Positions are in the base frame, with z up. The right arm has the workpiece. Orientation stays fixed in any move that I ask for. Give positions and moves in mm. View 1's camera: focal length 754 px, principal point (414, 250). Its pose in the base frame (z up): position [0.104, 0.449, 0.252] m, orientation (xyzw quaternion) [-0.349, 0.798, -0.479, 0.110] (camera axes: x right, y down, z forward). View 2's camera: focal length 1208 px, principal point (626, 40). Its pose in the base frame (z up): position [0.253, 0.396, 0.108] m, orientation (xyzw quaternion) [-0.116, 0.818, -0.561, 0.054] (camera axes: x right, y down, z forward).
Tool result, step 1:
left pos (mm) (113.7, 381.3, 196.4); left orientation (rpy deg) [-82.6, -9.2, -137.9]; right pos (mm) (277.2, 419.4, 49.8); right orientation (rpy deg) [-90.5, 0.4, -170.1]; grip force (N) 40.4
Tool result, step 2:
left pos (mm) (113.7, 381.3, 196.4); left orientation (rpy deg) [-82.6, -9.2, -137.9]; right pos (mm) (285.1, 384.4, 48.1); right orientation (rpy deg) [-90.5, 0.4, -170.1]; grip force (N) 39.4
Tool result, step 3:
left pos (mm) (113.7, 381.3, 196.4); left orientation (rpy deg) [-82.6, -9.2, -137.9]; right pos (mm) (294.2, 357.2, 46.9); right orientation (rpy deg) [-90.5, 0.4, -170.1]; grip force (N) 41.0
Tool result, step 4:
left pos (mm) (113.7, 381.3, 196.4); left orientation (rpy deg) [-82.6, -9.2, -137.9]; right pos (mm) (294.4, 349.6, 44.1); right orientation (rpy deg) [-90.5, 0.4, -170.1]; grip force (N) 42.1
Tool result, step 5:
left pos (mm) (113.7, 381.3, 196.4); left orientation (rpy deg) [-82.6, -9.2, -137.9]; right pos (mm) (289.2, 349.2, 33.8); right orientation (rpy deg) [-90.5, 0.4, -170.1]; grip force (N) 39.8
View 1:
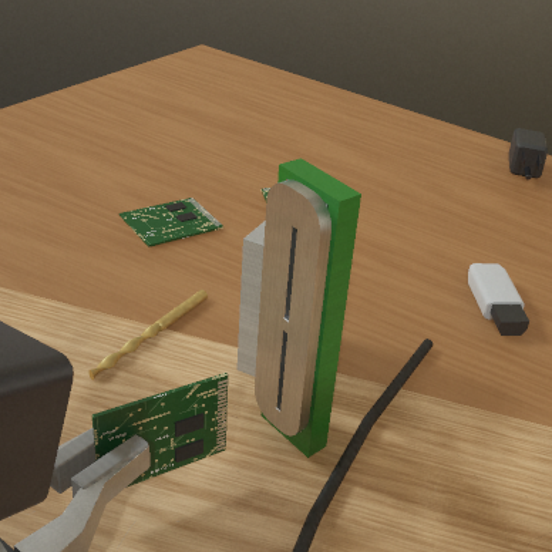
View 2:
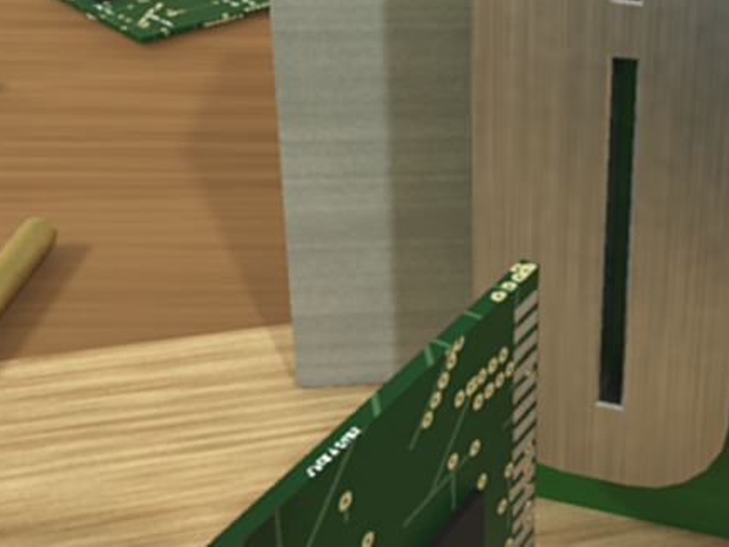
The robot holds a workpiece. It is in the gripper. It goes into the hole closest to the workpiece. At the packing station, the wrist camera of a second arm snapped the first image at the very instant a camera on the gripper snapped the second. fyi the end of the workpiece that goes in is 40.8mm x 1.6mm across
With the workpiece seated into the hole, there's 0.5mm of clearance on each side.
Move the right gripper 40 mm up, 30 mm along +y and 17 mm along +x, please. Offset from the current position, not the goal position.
(17.0, 30.0, 40.0)
